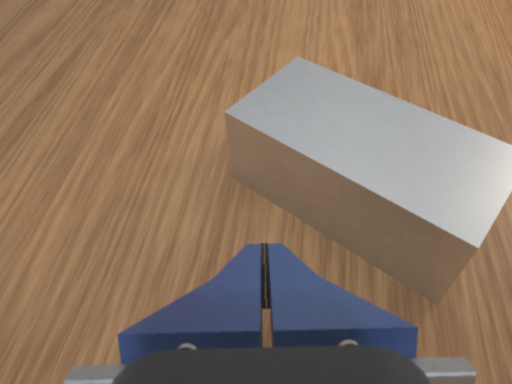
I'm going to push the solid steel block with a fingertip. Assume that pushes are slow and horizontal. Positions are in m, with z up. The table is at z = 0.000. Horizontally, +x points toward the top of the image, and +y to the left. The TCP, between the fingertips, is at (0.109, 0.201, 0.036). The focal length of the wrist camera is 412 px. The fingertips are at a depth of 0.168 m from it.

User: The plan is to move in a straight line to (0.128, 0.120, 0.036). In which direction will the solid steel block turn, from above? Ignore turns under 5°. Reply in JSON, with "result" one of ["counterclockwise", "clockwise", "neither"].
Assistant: {"result": "counterclockwise"}

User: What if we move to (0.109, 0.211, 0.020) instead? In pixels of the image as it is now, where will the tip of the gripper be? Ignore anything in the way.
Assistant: (243, 282)

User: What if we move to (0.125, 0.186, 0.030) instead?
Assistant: (300, 235)

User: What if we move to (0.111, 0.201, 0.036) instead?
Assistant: (264, 258)
